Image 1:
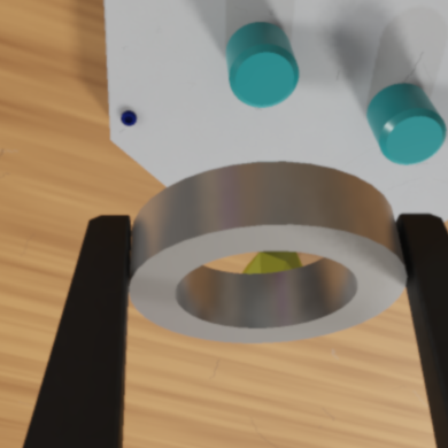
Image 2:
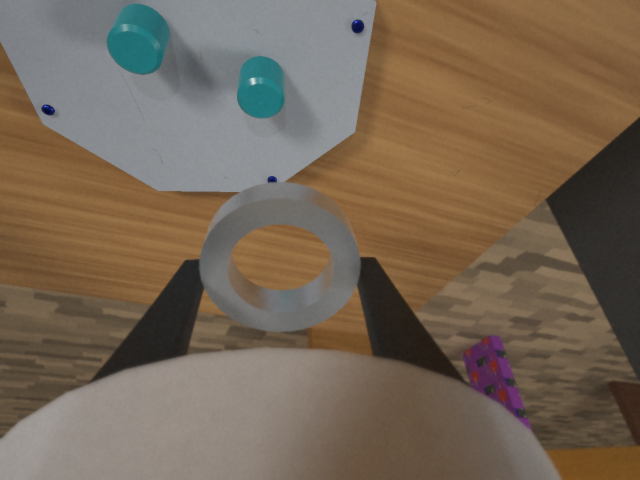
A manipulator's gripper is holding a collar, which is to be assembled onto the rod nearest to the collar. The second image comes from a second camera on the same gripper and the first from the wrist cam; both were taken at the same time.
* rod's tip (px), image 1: (264, 79)
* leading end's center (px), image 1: (260, 235)
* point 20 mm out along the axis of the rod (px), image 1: (274, 120)
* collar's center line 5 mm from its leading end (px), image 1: (263, 263)
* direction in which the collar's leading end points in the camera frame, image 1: [0.00, -0.82, 0.57]
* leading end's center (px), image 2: (281, 250)
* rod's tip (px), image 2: (260, 101)
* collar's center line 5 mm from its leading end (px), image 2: (281, 260)
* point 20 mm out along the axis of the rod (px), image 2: (258, 136)
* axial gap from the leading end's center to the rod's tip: 63.8 mm
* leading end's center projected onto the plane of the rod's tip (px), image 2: (282, 111)
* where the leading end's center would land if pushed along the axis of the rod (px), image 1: (233, 63)
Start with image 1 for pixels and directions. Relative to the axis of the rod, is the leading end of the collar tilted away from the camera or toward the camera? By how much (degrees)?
21° toward
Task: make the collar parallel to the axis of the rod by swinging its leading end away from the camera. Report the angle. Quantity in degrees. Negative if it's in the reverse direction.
+21
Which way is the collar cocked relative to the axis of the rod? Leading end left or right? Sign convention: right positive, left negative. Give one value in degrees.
+5
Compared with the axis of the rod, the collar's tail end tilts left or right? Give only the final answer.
left
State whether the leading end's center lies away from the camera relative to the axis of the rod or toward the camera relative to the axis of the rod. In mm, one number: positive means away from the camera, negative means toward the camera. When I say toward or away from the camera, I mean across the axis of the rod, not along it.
-5.7
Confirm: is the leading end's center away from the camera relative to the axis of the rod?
no
